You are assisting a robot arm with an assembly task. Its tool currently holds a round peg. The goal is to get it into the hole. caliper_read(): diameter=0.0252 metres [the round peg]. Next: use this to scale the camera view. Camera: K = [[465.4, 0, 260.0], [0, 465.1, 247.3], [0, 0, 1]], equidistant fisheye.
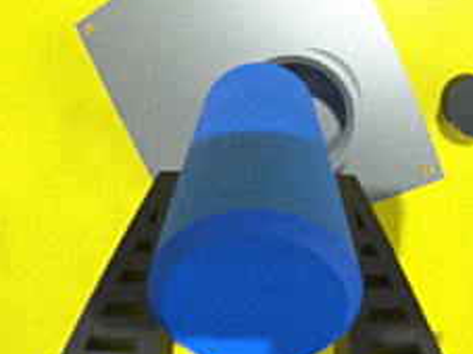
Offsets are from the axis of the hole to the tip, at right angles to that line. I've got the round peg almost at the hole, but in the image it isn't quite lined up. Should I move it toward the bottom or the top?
bottom
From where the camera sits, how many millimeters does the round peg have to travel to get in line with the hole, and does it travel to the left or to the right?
6 mm, to the right
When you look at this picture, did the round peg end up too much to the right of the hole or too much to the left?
left
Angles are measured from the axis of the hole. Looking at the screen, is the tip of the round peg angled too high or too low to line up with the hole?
Too high
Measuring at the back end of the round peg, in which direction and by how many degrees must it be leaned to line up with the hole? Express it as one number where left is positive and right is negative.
+11°
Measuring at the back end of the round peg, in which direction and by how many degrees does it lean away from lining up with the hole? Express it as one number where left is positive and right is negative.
-11°
